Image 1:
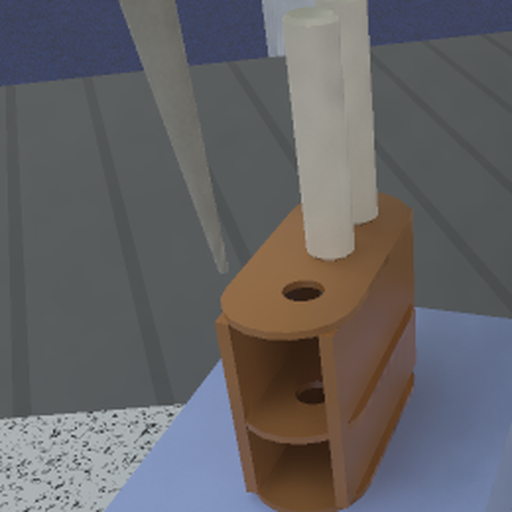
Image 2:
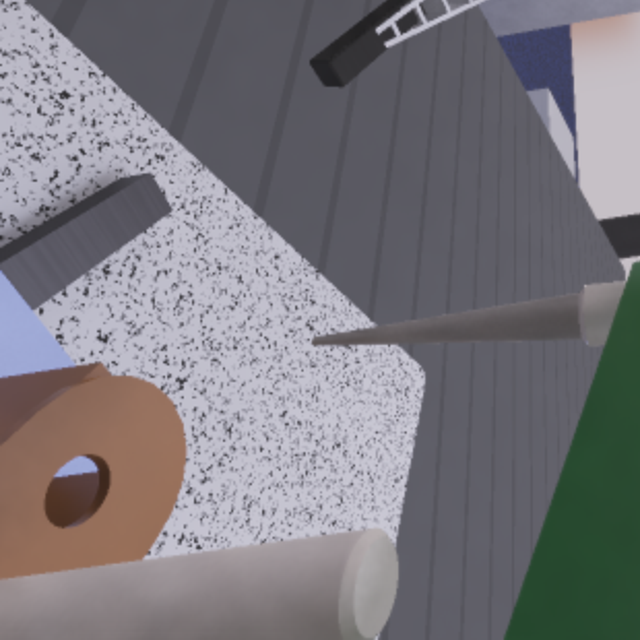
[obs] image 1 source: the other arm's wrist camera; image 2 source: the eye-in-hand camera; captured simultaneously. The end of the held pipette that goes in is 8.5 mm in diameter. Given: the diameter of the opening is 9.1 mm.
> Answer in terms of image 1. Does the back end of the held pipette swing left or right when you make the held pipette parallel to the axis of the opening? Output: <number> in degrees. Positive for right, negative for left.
5.4
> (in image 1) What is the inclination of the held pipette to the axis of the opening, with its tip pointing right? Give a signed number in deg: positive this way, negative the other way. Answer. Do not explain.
5.4
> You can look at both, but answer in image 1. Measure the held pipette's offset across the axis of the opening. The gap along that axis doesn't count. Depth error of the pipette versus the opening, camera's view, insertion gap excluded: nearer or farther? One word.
nearer
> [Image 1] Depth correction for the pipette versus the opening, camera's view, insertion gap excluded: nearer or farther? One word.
farther
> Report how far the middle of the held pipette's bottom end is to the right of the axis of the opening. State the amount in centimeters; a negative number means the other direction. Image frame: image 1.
-1.46
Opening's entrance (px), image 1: [303, 290]
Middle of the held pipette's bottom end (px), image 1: [223, 271]
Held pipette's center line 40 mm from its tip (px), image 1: [157, 36]
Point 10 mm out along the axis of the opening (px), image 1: [298, 248]
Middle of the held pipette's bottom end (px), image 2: [314, 341]
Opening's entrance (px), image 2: [79, 490]
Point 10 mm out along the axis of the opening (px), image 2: [146, 480]
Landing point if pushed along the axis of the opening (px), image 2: [215, 356]
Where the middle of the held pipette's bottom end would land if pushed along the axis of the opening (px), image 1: [239, 360]
